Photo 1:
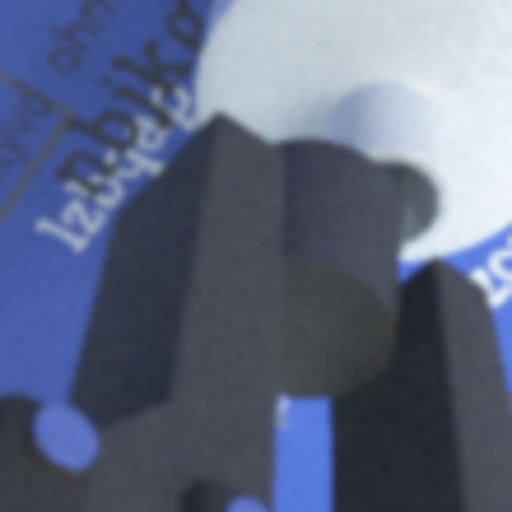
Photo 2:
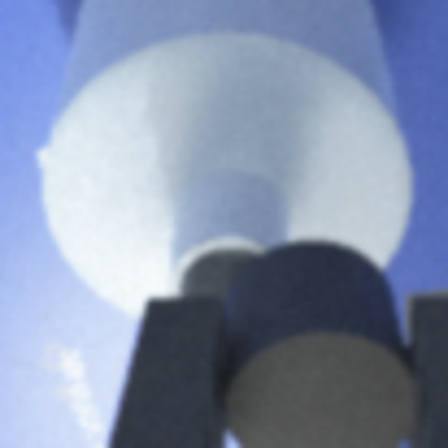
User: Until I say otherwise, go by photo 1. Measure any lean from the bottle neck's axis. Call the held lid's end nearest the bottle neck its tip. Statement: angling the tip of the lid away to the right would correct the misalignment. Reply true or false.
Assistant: false

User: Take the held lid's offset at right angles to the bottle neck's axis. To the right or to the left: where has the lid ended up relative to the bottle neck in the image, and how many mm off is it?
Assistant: To the left, 8.8 mm

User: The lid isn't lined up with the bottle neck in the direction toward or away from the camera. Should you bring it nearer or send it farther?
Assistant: Farther

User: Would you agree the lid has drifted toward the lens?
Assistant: Yes

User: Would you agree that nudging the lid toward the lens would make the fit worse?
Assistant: Yes

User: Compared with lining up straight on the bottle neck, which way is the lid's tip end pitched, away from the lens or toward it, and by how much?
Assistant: Toward the lens, 3°

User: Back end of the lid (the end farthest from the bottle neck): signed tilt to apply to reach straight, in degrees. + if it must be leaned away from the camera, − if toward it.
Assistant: -3°
